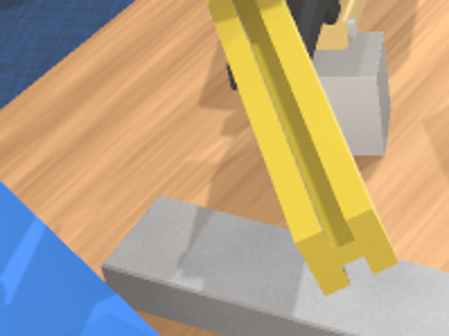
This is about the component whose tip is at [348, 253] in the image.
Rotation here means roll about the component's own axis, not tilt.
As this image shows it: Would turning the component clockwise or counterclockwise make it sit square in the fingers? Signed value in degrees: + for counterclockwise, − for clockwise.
-14
